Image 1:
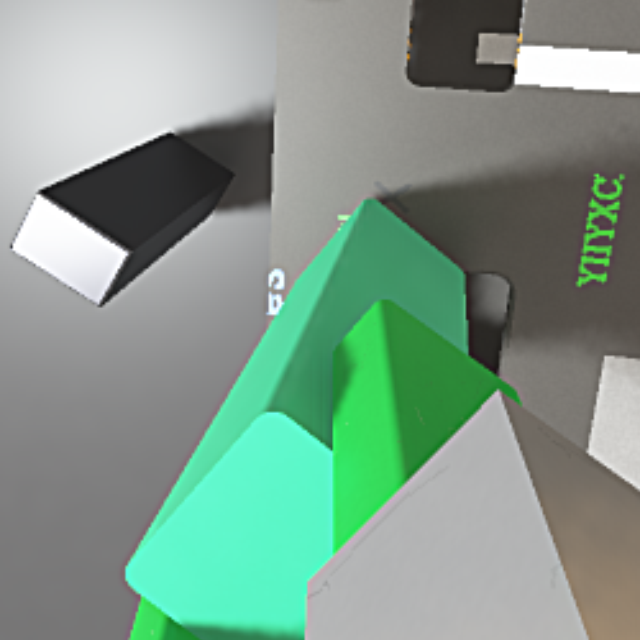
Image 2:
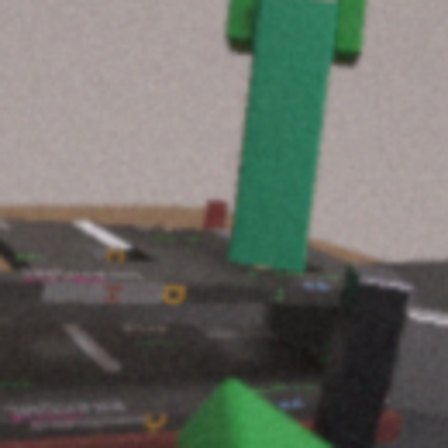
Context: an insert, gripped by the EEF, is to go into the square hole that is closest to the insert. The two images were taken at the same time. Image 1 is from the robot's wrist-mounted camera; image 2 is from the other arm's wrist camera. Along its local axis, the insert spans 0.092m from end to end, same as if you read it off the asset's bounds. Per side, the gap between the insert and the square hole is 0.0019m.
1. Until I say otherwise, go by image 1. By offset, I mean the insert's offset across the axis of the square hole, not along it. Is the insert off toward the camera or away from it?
toward
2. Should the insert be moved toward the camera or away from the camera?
away from the camera
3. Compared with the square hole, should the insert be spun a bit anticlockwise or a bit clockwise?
anticlockwise
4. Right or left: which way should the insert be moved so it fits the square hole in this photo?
right
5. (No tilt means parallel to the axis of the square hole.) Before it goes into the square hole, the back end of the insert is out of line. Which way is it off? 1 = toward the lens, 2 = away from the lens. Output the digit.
1
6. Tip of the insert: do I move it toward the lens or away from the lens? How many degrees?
Toward the lens, 1.9°
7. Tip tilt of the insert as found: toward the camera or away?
As found, the tip is tilted 1.9° away from the camera.
